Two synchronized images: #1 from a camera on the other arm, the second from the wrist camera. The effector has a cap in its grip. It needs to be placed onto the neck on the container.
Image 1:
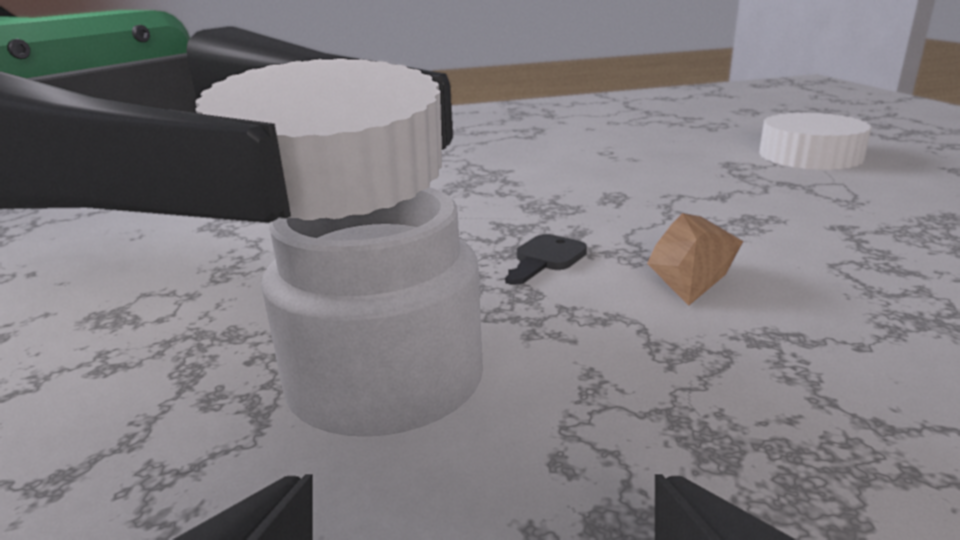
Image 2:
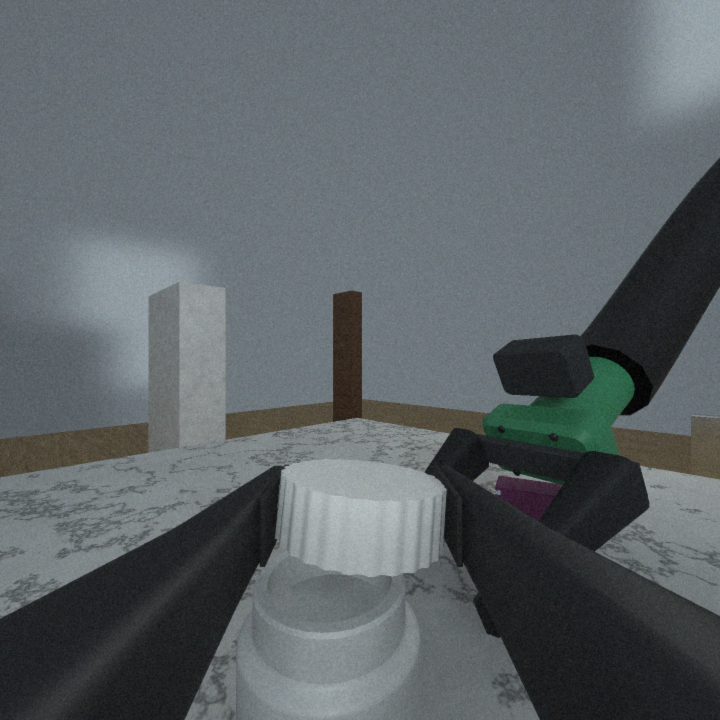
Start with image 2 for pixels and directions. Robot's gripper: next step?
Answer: Swing the cap's back end 5° to the left and 6° toward the viewer, pivoting on its bottom. Shift the cap 9 mm to the left and 1 mm away from the viewer. Then push it straight on.
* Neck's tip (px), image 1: (364, 210)
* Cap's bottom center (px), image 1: (331, 166)
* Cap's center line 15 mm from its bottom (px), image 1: (322, 102)
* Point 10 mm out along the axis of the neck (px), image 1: (359, 171)
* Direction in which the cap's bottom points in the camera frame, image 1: [0.00, 0.83, 0.55]
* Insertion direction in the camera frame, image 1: [0.04, 0.90, 0.44]
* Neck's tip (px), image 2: (330, 576)
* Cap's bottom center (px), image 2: (358, 533)
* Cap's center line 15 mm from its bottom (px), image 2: (362, 482)
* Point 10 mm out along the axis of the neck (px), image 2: (330, 543)
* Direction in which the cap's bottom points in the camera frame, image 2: [-0.09, 0.99, -0.10]
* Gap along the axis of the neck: 13 mm
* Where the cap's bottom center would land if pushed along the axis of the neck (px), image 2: (358, 577)
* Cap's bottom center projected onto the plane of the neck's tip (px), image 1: (339, 221)
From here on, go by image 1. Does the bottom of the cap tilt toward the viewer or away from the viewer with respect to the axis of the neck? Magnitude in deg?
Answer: Away, 8°
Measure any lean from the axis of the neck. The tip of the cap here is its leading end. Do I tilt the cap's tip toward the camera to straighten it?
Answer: Yes.
